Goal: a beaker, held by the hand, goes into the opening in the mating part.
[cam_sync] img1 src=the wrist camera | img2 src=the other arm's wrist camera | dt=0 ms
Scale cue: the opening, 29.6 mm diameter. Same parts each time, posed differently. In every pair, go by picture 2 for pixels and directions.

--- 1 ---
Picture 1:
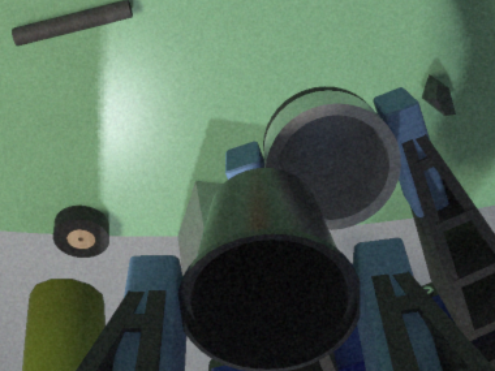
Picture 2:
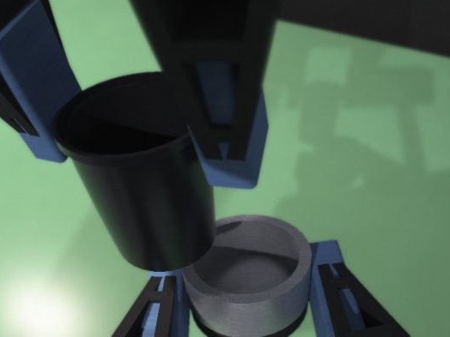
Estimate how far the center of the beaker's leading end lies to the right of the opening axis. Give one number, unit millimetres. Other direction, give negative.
-20

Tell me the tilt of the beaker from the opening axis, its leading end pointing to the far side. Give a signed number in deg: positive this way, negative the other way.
6
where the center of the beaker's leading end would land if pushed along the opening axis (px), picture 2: (171, 260)

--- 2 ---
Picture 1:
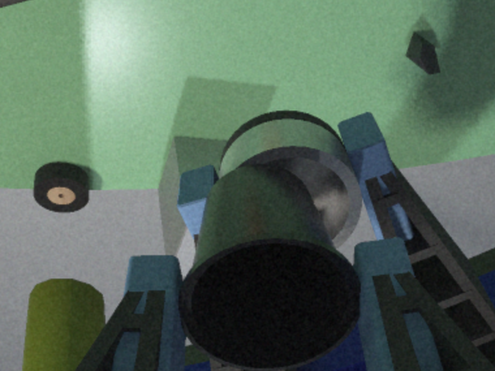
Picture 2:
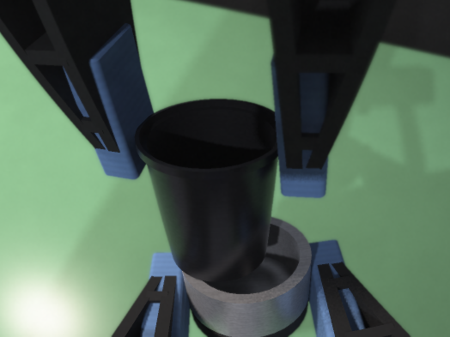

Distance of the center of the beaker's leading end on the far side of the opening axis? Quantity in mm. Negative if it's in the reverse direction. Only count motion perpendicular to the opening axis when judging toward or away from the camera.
3

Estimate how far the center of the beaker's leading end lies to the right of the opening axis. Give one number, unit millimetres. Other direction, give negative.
-7

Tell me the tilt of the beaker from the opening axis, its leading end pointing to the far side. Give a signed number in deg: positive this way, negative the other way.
1
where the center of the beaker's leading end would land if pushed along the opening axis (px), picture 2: (219, 249)

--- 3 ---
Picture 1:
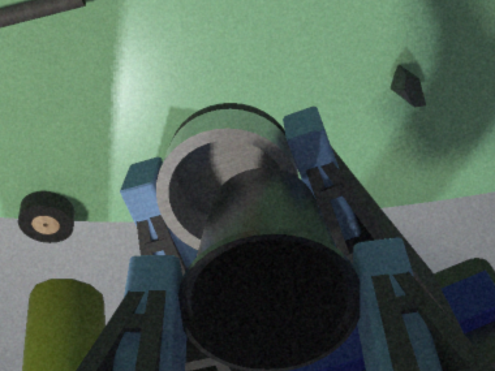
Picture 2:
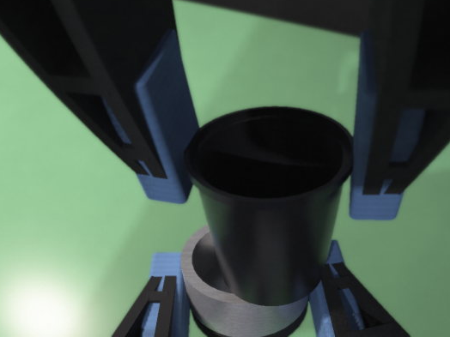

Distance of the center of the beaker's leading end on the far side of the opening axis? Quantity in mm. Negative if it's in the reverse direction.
-7

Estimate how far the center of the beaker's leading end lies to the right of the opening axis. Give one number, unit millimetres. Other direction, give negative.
7

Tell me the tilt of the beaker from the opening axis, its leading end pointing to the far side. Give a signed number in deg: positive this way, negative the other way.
3
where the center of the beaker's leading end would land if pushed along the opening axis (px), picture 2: (272, 270)

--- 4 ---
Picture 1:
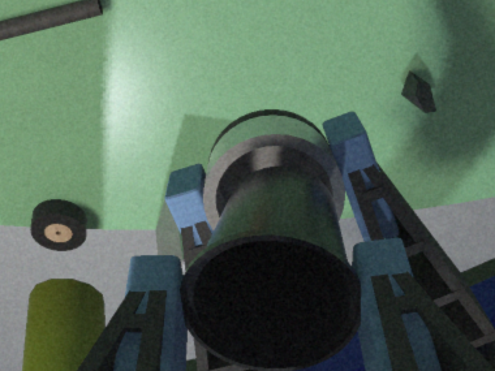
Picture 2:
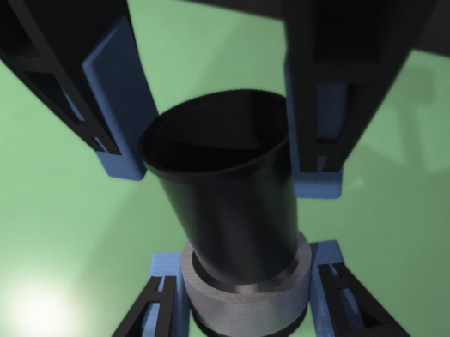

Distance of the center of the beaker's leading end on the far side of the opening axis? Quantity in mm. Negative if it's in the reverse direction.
-2

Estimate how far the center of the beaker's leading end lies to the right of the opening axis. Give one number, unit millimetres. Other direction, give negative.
1

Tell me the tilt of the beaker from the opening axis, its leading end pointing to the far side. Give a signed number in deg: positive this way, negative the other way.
2
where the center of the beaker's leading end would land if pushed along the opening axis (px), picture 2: (249, 258)

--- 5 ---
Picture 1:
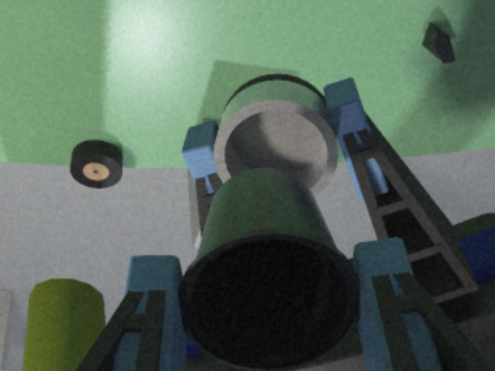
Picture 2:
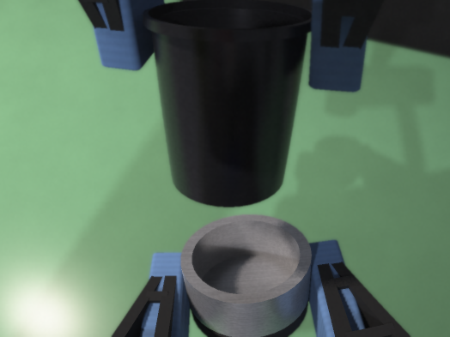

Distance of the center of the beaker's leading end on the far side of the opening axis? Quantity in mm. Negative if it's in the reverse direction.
-1

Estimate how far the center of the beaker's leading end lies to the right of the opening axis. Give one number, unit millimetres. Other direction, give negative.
-3

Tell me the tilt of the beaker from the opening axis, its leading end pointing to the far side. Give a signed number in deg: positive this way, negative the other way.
-1
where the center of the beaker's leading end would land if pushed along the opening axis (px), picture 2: (235, 257)
